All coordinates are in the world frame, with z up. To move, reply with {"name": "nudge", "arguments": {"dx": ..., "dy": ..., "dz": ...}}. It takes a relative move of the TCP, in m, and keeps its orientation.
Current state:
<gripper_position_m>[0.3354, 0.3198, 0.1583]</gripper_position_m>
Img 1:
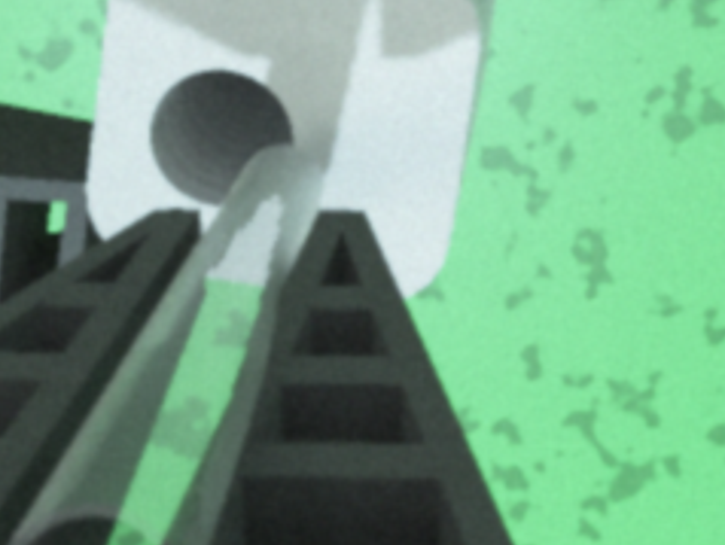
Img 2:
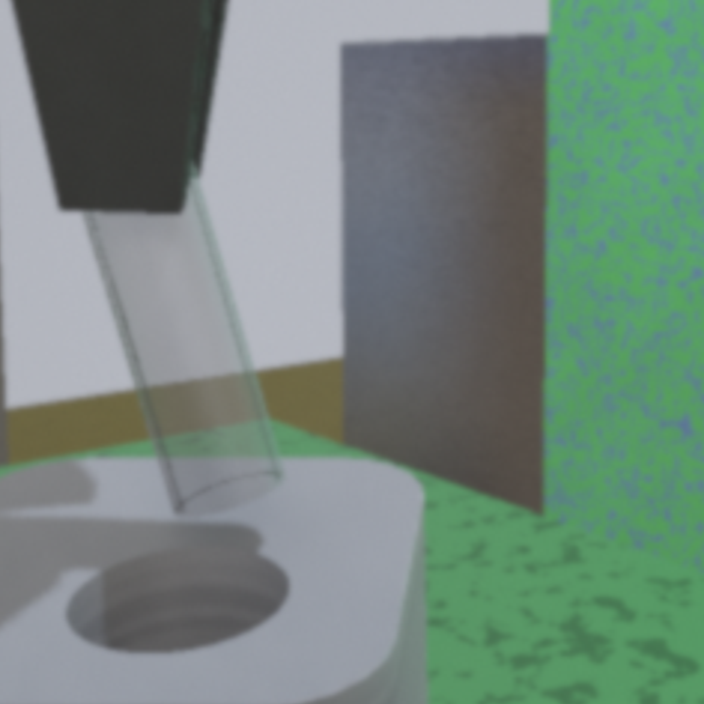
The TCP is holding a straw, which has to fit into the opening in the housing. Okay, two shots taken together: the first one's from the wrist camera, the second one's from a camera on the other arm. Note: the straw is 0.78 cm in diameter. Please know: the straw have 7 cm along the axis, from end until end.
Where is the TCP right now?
[0.3354, 0.3198, 0.1583]
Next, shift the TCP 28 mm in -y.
{"name": "nudge", "arguments": {"dx": 0.0000, "dy": -0.0280, "dz": 0.0000}}
